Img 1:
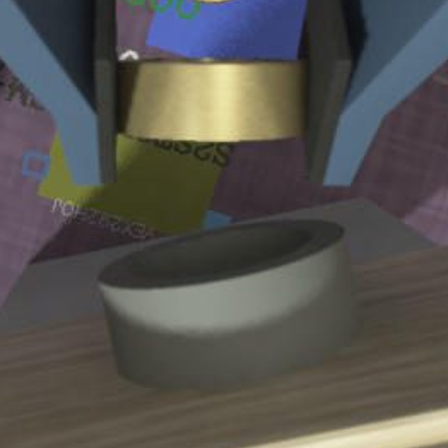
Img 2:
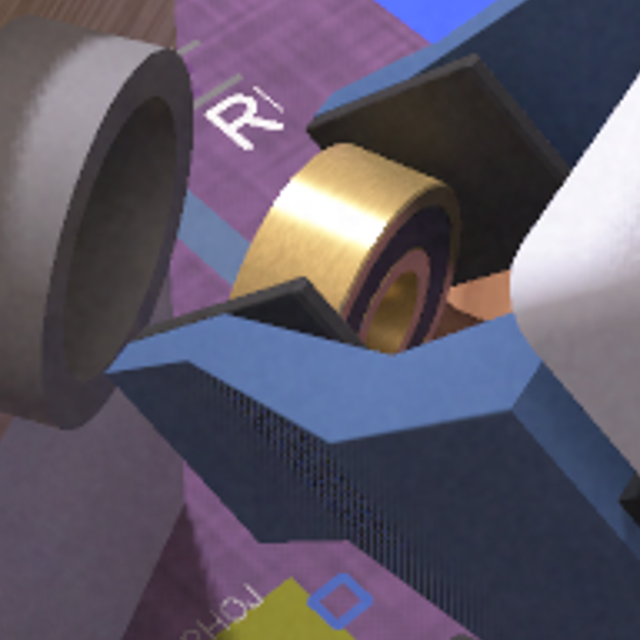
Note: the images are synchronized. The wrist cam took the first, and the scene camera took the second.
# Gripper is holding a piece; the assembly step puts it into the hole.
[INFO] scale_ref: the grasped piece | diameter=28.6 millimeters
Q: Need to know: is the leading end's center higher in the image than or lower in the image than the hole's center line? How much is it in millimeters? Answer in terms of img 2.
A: Higher, 0.3 mm

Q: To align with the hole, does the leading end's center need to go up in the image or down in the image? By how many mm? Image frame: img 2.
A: Down, 0.3 mm

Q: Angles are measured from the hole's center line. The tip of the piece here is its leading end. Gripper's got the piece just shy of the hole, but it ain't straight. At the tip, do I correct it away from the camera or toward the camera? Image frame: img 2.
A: Toward

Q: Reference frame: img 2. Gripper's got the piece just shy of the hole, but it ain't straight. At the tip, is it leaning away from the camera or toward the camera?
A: Away

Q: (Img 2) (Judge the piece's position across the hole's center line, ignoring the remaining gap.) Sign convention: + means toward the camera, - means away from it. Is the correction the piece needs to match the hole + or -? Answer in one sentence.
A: The correction is -.

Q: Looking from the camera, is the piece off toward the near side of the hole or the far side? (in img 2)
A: Near side

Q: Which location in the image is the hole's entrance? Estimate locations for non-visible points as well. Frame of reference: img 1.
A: x=219, y=251

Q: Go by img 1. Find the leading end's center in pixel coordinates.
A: x=210, y=130

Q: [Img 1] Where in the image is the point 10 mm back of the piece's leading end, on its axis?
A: x=211, y=64

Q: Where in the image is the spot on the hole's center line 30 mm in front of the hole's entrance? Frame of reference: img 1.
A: x=181, y=63

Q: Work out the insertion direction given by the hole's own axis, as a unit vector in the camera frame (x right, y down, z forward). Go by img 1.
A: [0.20, 0.98, 0.08]

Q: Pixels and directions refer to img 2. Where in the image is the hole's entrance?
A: x=122, y=238

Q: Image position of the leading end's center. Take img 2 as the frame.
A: x=295, y=281

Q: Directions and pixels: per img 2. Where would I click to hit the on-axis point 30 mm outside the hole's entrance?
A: x=407, y=315

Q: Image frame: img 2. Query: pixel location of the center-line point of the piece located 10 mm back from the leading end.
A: x=384, y=320

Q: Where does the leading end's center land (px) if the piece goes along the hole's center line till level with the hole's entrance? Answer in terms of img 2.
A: x=111, y=232

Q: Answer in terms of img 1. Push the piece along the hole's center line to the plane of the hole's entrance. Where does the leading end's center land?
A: x=235, y=253
